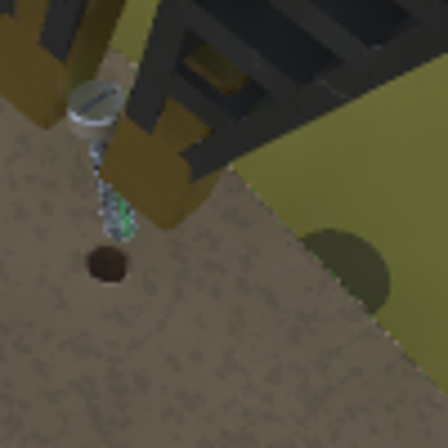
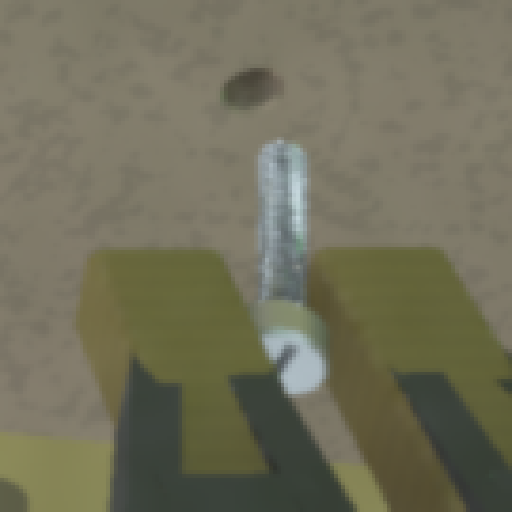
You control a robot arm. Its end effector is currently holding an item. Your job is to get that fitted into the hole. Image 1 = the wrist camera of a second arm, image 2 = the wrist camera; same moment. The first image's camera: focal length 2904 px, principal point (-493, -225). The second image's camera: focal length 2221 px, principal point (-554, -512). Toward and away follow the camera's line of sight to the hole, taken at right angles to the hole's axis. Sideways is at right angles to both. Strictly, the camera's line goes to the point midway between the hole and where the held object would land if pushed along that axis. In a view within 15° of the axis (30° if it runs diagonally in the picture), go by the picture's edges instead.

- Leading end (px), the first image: (120, 229)
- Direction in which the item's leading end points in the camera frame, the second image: [0.32, -0.48, 0.81]
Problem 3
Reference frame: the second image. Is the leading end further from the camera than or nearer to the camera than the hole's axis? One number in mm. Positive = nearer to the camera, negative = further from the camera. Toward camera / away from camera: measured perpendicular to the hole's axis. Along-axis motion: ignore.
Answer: +0.3
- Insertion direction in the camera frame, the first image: [-0.01, 0.61, 0.80]
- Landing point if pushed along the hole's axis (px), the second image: (251, 89)
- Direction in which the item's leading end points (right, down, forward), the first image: [0.25, 0.77, 0.59]
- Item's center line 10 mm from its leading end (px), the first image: (107, 156)
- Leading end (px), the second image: (283, 157)
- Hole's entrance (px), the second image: (252, 92)
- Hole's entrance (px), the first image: (108, 263)
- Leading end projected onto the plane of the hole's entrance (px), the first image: (109, 260)
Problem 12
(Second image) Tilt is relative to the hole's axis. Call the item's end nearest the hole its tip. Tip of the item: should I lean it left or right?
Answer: Left.
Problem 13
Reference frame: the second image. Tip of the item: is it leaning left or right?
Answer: Right.
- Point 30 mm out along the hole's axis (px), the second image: (432, 473)
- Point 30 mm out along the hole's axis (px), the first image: (167, 101)
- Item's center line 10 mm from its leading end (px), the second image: (281, 271)
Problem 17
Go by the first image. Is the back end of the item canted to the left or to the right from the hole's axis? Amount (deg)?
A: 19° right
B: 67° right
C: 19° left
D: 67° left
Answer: C
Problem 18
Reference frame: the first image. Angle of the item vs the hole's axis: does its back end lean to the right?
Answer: No
